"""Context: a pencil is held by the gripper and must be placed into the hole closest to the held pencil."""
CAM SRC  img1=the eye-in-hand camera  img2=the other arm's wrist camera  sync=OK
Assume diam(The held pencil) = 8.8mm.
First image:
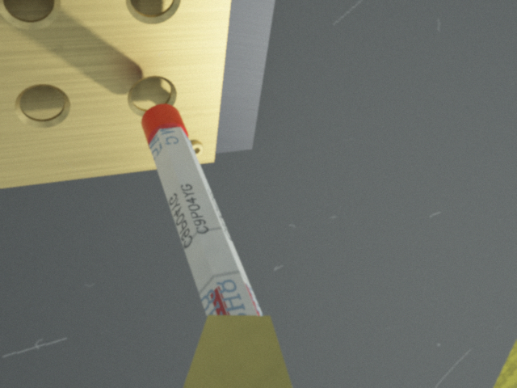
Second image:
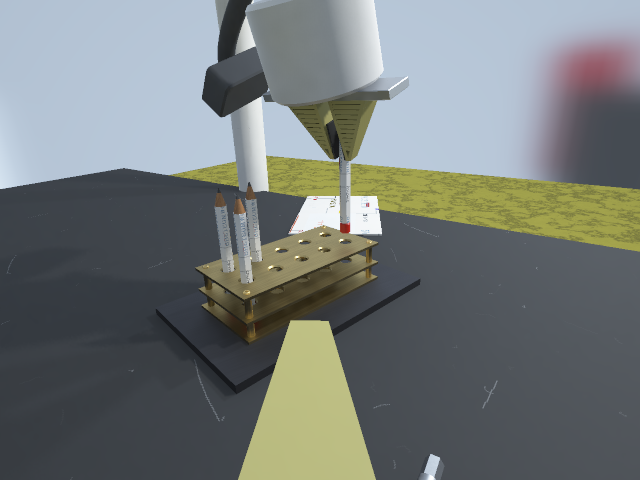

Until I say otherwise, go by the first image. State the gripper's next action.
It's lined up and straight, so push it straight in.
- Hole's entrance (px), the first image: (152, 97)
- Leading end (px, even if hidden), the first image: (160, 117)
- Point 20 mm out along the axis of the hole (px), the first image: (173, 151)
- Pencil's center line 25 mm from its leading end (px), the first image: (188, 193)
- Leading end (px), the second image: (345, 232)
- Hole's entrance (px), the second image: (345, 241)
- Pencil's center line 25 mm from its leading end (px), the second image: (345, 202)
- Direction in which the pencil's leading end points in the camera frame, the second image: [0.03, 0.93, 0.36]
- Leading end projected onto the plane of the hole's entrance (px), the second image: (345, 241)
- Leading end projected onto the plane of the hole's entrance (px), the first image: (152, 97)
